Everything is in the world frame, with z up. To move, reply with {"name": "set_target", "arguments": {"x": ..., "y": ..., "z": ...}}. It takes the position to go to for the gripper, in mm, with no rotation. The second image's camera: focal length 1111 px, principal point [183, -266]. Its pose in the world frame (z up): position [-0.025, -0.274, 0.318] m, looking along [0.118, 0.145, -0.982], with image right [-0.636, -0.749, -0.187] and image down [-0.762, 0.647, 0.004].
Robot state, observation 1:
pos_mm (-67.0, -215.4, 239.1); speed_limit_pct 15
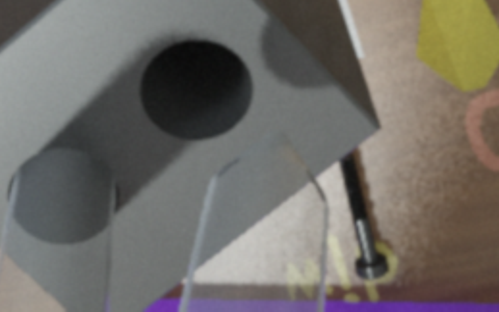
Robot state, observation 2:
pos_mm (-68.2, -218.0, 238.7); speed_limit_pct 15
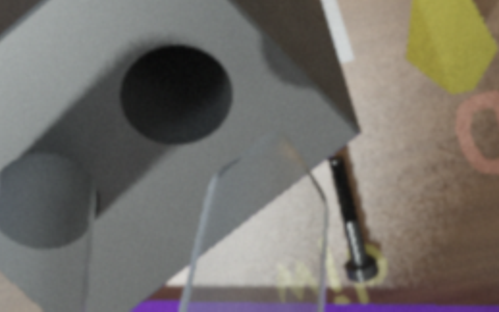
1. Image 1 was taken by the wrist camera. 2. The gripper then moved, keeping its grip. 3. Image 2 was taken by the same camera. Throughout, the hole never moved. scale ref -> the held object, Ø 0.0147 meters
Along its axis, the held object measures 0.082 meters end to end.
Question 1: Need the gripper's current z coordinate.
238.7 mm

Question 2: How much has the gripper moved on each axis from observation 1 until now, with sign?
(-1.2, -2.6, -0.4)
